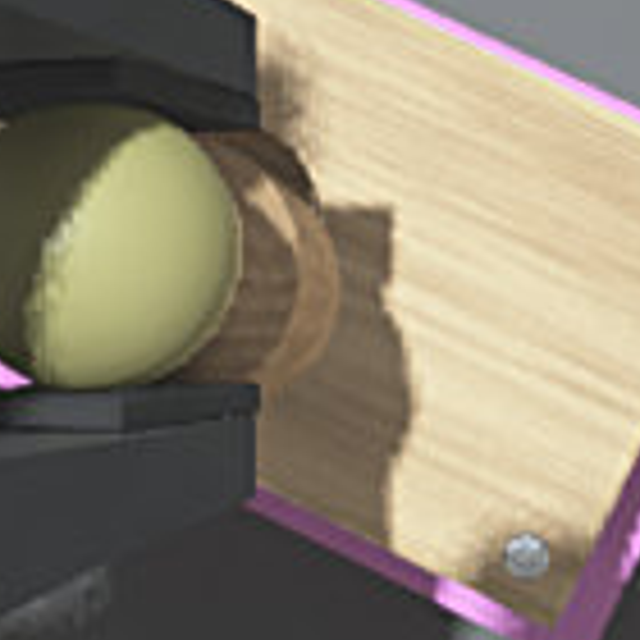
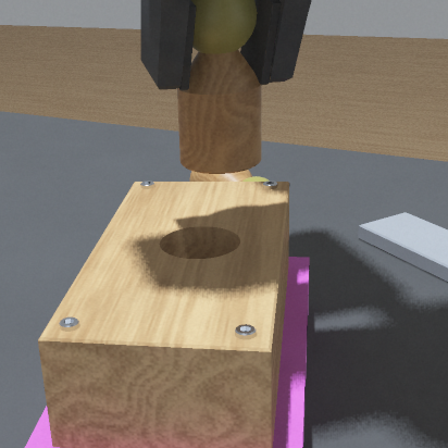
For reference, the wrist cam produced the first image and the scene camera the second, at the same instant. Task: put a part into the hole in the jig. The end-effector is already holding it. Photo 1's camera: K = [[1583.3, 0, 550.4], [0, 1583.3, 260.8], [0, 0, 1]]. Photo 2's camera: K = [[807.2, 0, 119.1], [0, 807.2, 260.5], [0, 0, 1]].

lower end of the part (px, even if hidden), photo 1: (221, 288)
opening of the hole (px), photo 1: (216, 223)
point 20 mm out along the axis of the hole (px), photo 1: (164, 196)
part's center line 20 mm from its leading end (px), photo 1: (160, 269)
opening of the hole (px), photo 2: (199, 242)
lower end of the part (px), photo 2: (220, 161)
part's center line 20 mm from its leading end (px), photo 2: (218, 83)
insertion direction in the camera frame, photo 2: [0.08, 0.91, 0.42]
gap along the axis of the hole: 19.3 mm
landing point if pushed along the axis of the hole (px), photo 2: (222, 230)
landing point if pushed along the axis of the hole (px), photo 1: (265, 304)
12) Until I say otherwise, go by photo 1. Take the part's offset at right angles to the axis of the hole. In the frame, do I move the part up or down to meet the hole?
up
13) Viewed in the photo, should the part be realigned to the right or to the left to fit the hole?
Left
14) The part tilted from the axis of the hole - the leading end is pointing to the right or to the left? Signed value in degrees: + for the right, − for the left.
0
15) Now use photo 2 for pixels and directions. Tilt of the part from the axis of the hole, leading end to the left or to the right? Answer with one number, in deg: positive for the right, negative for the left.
0
